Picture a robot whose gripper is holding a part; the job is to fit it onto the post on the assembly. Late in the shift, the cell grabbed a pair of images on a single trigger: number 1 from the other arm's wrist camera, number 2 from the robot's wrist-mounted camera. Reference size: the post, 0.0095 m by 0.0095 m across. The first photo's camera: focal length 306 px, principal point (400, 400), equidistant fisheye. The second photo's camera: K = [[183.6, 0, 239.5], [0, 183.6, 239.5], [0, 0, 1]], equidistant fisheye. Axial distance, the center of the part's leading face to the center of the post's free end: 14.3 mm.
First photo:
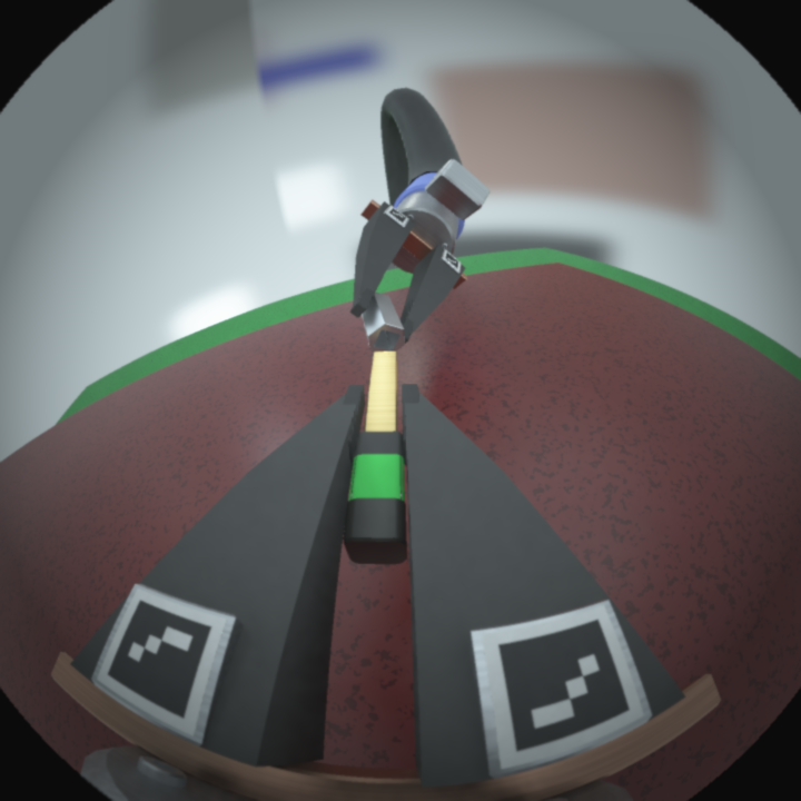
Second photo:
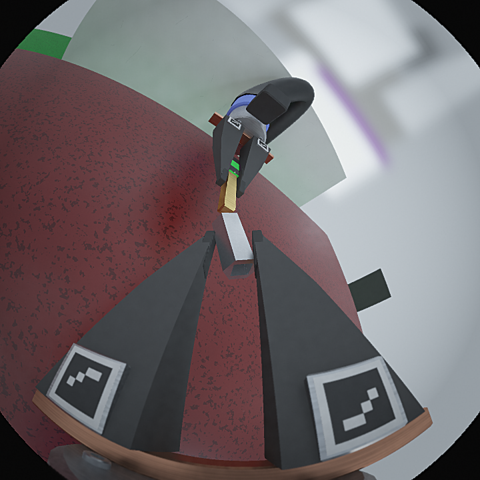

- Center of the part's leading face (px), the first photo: (386, 340)
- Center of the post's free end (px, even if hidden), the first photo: (385, 360)
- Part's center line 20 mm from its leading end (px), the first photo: (379, 319)
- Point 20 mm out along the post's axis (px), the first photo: (387, 340)
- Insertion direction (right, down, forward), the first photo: [0.01, 0.59, -0.80]
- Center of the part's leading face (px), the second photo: (226, 223)
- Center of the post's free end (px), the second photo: (226, 211)
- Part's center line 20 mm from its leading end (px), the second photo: (234, 246)
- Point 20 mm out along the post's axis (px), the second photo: (224, 231)
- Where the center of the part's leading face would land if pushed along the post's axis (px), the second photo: (228, 209)
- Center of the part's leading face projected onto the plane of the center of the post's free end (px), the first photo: (385, 354)

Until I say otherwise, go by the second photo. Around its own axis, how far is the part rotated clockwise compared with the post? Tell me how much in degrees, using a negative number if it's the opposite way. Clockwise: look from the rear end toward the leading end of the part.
-25

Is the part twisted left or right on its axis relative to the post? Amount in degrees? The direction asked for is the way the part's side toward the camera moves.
Left, 25 degrees

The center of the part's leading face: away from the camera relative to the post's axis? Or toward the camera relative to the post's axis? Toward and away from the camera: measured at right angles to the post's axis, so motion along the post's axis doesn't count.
Toward

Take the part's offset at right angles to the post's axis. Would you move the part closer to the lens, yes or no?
No

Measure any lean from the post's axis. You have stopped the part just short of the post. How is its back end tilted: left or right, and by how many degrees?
Right, 15°

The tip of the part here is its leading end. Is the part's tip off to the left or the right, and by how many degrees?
The left, 15°

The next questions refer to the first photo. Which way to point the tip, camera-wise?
Toward the camera.

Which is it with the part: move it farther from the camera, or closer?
Move it farther from the camera, 2.6 mm.
